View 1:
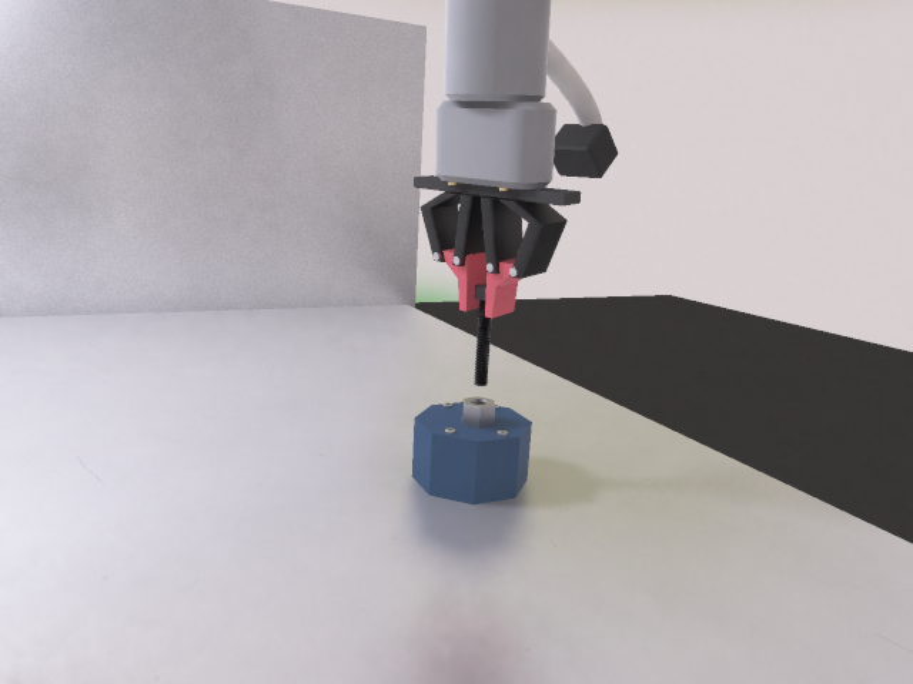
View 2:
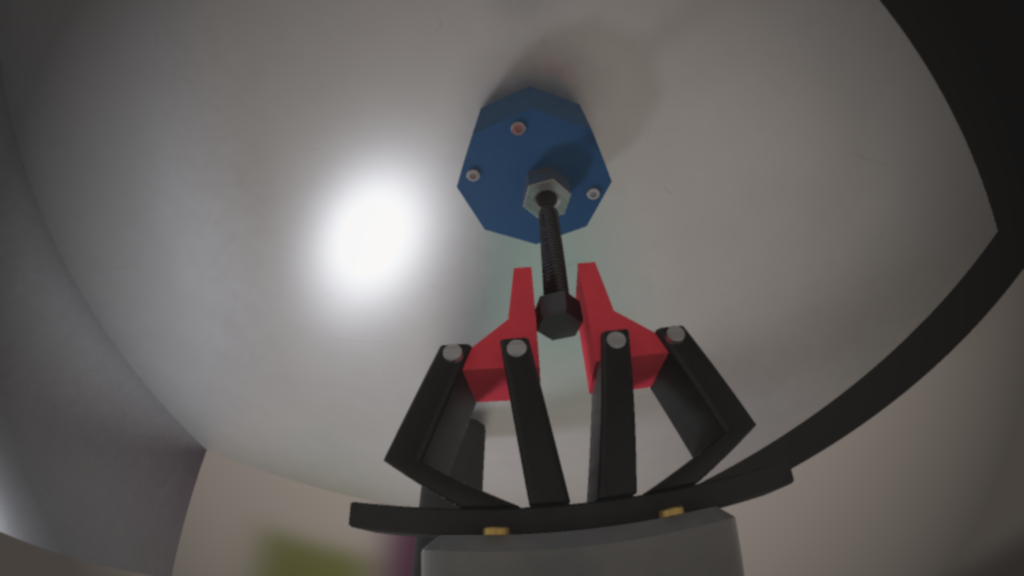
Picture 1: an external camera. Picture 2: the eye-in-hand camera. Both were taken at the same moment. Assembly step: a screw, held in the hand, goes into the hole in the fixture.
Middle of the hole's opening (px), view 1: (479, 401)
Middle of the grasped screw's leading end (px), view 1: (480, 384)
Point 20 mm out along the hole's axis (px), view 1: (481, 368)
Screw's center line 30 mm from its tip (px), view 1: (483, 333)
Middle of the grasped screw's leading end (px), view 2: (548, 213)
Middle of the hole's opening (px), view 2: (547, 200)
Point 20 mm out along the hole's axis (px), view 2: (549, 228)
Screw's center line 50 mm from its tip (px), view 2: (557, 308)
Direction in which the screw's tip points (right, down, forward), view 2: [0.02, -0.70, 0.71]
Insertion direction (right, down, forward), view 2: [0.02, -0.70, 0.71]
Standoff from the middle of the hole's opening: 10.1 mm
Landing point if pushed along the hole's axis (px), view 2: (546, 199)
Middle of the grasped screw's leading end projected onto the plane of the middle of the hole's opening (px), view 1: (479, 401)

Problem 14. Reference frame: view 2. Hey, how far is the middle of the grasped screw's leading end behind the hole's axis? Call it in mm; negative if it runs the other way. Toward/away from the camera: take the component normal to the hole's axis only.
-0.4

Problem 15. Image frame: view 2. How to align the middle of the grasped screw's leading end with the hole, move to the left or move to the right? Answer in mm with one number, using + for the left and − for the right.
0.0

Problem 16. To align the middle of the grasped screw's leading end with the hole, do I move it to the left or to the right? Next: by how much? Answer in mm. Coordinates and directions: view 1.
Left, 0.2 mm
